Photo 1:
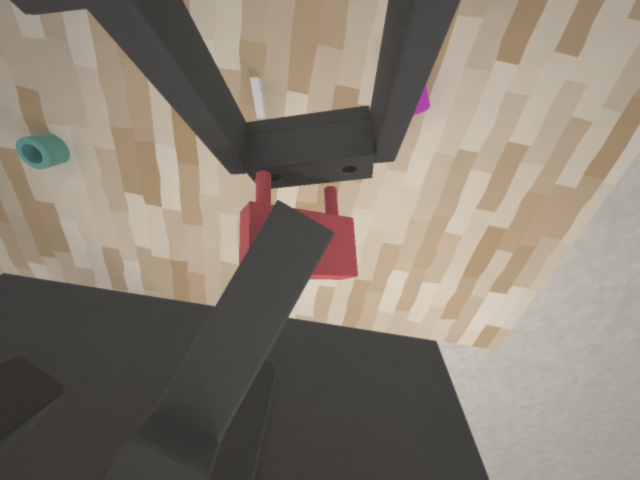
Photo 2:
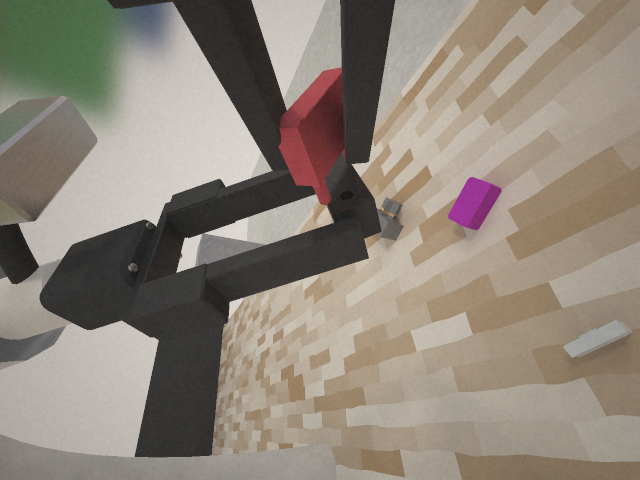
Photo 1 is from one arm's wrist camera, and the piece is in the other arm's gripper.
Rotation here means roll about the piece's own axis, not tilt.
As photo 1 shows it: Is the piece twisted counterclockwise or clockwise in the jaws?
Clockwise

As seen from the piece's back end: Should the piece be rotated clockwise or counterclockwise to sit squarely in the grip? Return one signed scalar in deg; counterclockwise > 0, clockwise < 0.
25

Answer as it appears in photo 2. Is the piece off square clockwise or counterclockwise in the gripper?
Clockwise
